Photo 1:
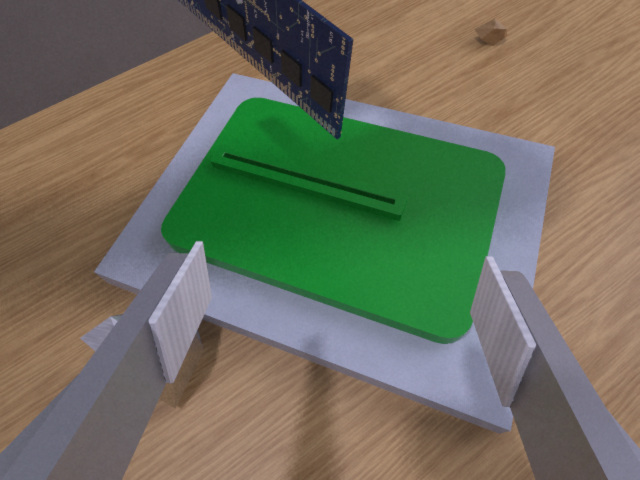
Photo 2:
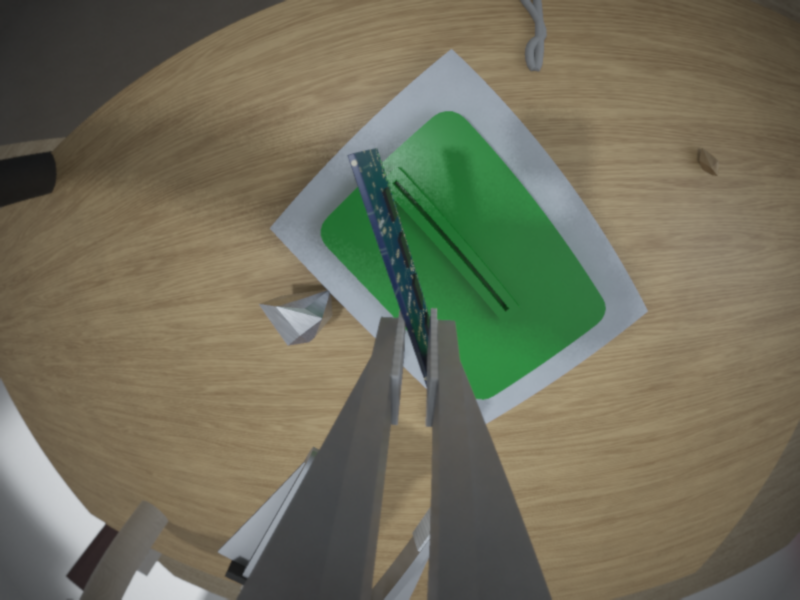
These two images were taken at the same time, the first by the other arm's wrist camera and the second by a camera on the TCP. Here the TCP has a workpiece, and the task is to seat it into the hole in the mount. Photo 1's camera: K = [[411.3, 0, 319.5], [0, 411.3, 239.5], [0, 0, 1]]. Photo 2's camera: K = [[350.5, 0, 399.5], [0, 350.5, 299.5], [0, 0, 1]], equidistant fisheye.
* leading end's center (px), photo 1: (249,61)
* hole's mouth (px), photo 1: (304,176)
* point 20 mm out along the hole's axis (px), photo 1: (301,150)
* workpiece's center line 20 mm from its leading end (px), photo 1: (243,8)
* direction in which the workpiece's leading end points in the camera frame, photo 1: [-0.04, 0.45, 0.89]
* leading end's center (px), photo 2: (417,282)
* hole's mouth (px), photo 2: (454,247)
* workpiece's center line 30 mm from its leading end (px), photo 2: (414,326)
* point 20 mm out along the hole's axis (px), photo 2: (454,256)
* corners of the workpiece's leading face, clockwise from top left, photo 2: (374,156), (379,154), (448,379), (444,380)
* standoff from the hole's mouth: 72 mm
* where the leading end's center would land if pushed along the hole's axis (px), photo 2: (429,239)
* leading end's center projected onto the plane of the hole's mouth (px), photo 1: (278,181)

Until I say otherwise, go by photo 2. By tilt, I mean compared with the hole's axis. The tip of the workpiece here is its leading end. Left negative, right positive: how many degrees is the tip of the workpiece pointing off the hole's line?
-4°

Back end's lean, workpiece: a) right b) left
a

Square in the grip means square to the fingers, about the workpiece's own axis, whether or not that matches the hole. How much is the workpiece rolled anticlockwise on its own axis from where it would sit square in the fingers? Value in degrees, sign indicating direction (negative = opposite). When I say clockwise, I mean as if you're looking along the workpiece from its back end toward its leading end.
18

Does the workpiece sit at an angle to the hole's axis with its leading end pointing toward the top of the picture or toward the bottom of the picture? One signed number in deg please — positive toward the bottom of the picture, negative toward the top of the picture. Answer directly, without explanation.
-5

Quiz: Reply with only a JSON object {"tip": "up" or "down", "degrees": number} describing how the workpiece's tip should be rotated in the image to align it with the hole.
{"tip": "down", "degrees": 5}

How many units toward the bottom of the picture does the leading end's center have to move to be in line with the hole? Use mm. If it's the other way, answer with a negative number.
4

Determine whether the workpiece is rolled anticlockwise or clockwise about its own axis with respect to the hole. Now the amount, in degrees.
clockwise, 27°

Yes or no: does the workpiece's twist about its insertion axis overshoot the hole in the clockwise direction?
Yes

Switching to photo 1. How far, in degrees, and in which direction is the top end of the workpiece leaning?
5° to the right

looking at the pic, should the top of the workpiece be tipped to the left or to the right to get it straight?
left

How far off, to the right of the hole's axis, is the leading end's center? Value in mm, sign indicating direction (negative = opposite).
-14

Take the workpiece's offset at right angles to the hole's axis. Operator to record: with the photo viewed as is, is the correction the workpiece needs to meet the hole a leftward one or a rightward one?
Rightward
